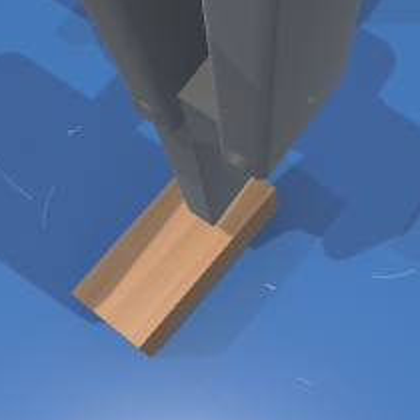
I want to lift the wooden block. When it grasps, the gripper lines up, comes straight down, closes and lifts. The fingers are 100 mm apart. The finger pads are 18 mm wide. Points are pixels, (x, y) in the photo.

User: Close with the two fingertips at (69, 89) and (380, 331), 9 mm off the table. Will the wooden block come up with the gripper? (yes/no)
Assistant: yes
